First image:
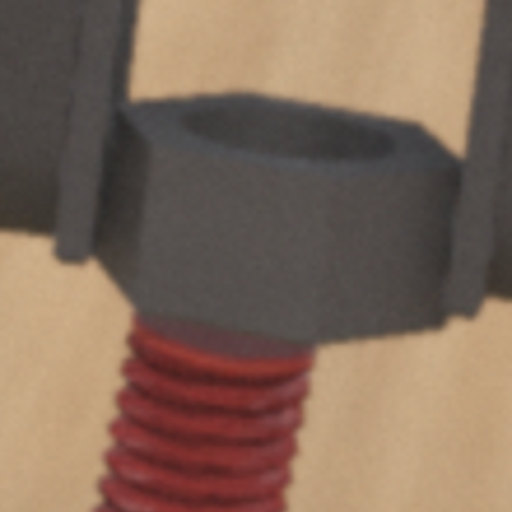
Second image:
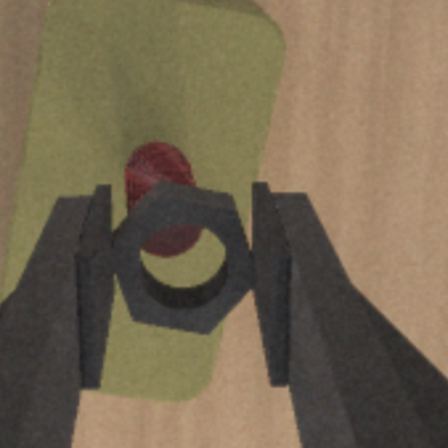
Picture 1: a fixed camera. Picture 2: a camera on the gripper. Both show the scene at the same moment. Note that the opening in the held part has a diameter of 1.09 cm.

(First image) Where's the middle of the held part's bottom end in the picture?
(267, 298)
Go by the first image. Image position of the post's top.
(225, 327)
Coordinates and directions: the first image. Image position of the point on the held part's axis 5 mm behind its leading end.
(280, 201)
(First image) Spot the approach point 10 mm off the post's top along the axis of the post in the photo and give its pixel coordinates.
(262, 139)
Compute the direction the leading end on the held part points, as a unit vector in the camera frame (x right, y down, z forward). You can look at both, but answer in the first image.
[-0.10, 0.96, 0.25]
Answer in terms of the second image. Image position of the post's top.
(166, 223)
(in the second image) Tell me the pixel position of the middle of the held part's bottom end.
(182, 246)
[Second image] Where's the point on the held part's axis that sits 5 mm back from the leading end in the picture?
(183, 258)
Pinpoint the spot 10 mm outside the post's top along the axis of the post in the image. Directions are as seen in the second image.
(171, 250)
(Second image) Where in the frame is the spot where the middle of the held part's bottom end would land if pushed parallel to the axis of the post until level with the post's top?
(181, 239)
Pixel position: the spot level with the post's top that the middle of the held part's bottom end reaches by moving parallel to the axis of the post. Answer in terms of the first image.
(257, 347)
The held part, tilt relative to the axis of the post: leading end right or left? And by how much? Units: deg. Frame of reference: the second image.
Right, 3°
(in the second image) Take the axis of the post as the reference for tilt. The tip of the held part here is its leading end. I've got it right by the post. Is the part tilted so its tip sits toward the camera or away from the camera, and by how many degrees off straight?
Tip away from the camera, 4°
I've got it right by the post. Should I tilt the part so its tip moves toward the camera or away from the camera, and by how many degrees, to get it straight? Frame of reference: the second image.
Tip toward the camera, 4°
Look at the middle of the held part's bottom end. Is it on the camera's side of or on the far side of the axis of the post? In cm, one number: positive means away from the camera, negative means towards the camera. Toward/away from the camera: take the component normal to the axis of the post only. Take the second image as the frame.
0.25
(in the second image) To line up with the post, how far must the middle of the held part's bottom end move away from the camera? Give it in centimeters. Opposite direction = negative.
-0.25
